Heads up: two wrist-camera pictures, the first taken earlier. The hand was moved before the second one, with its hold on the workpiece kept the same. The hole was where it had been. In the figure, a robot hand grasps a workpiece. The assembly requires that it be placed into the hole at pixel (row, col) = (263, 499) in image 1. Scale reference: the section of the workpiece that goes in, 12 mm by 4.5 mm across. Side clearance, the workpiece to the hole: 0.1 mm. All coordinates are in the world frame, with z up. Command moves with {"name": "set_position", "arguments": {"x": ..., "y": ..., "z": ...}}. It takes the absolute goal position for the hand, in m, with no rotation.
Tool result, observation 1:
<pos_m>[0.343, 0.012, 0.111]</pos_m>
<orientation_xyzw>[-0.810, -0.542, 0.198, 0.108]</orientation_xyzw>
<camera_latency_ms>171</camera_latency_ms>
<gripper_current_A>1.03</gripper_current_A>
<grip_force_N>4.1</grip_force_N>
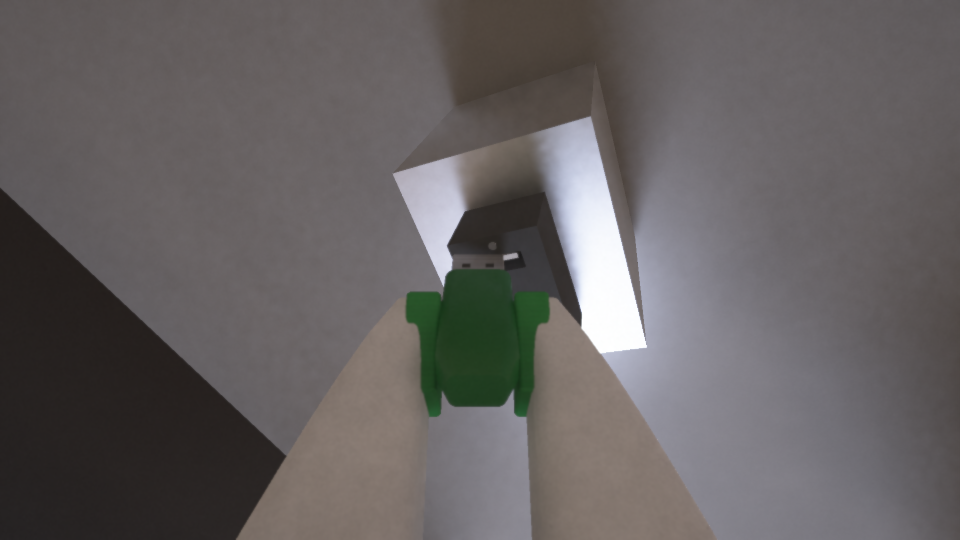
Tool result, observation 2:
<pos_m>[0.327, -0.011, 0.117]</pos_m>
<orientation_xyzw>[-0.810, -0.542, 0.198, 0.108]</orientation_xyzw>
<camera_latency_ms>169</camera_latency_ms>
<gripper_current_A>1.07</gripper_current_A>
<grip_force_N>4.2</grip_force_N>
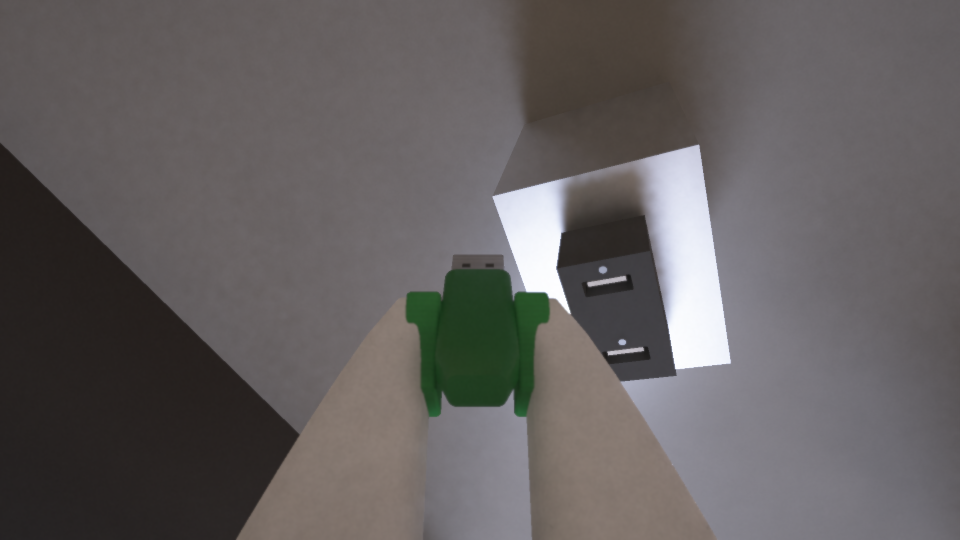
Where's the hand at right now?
[0.327, -0.011, 0.117]
